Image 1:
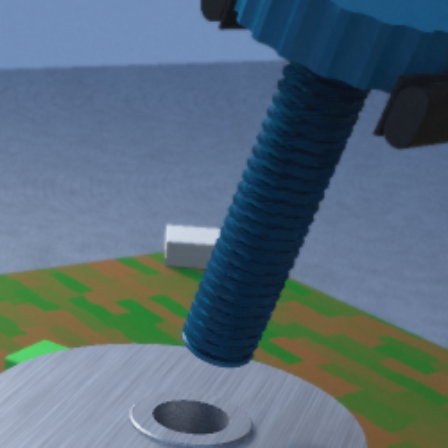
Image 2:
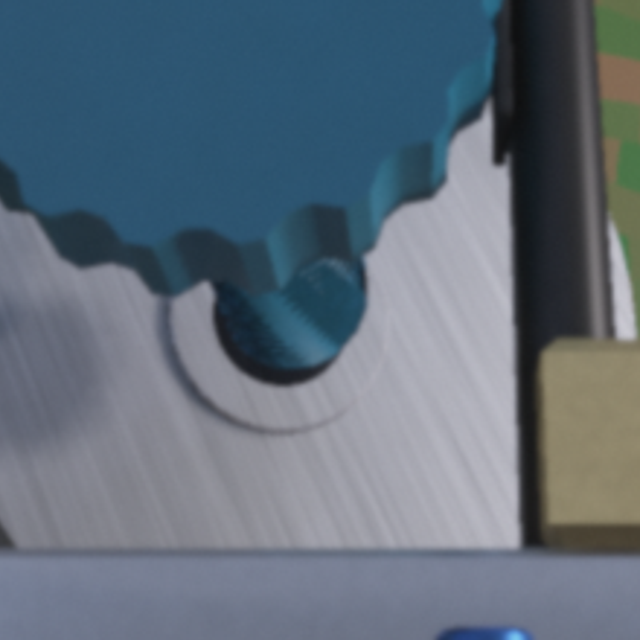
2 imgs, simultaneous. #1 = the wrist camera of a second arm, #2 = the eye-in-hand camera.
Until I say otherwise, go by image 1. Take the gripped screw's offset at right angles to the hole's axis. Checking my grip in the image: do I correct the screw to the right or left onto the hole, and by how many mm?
Left, 3.5 mm

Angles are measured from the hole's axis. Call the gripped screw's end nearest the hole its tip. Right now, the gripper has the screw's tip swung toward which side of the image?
Left

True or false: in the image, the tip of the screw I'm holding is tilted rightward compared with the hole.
False

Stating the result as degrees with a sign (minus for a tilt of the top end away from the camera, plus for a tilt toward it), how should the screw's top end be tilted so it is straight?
-12°
